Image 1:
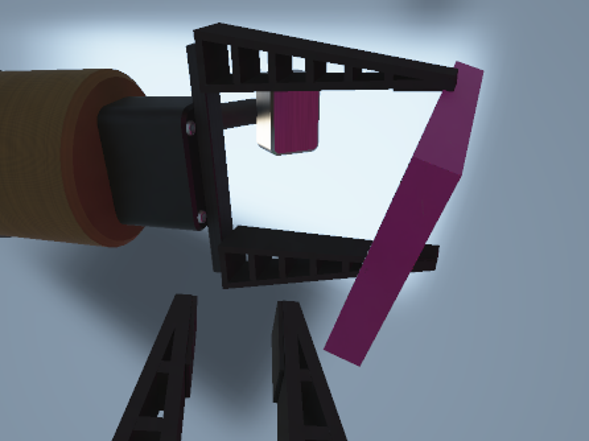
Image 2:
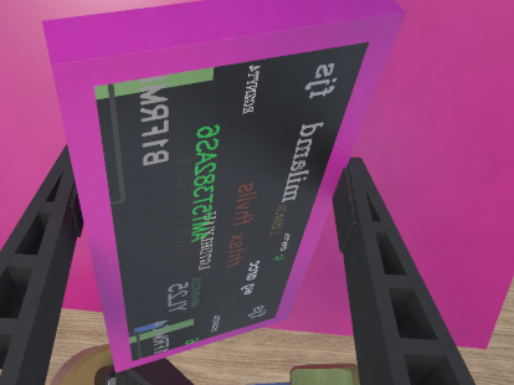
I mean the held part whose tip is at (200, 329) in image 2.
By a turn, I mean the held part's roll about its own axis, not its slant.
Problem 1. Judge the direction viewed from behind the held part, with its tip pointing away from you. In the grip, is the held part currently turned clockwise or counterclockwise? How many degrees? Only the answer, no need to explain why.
Counterclockwise, 20°

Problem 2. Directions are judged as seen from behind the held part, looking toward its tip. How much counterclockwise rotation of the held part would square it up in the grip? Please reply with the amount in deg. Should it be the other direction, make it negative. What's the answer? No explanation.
-20

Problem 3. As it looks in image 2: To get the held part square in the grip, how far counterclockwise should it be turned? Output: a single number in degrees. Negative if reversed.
-20

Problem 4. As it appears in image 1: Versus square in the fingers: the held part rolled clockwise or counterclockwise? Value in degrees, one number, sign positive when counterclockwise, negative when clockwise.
-20
